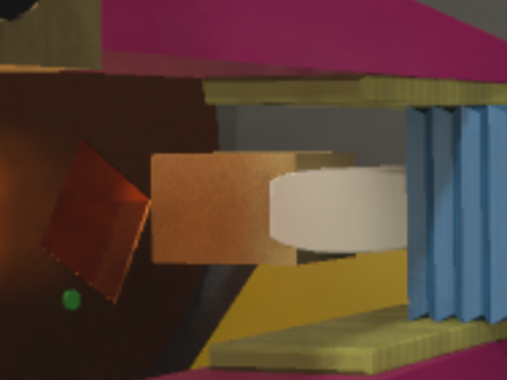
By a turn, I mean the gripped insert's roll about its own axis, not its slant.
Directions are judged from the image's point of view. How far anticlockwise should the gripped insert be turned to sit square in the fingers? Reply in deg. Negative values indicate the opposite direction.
0.0
